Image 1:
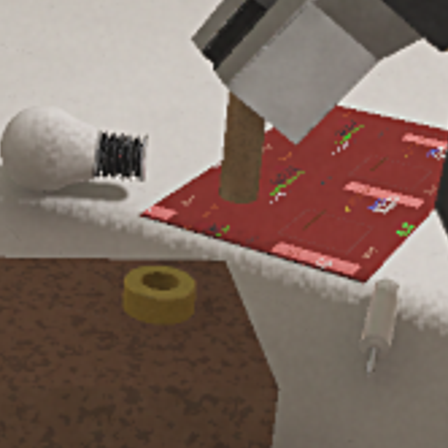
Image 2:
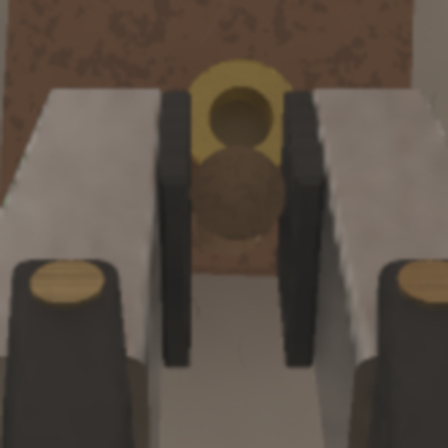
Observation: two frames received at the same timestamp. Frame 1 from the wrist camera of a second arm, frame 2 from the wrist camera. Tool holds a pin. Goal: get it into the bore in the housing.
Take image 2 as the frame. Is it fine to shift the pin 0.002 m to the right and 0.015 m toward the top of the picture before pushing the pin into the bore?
Yes. It's already straight, so go ahead.
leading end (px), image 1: (238, 195)
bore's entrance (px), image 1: (160, 281)
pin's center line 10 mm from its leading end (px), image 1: (242, 150)
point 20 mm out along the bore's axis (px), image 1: (167, 194)
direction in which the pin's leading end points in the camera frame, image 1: [-0.04, 0.93, 0.35]
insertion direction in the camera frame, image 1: [-0.04, 0.93, 0.35]
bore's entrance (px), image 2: (241, 118)
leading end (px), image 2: (229, 219)
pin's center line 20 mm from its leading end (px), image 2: (234, 203)
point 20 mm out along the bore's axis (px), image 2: (247, 89)
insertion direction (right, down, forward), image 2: [0.00, 0.09, 1.00]
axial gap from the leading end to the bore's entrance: 0.021 m
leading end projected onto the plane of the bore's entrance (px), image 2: (226, 230)
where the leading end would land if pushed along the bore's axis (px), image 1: (228, 284)

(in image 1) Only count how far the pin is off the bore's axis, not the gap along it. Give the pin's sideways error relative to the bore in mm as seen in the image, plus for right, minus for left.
+15 mm

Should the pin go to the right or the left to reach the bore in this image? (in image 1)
The left
